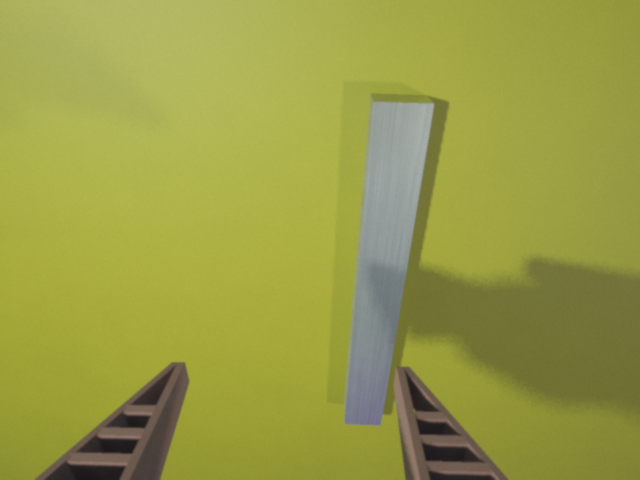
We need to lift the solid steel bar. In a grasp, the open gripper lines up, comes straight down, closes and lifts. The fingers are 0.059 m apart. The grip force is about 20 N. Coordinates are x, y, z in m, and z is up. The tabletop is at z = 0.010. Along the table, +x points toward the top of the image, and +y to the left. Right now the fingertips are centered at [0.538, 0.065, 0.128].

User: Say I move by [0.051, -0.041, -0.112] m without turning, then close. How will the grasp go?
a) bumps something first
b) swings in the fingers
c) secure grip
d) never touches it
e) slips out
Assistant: b

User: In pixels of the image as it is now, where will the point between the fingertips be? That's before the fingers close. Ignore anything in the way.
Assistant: [399, 98]

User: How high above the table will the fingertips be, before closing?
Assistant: 0.006 m
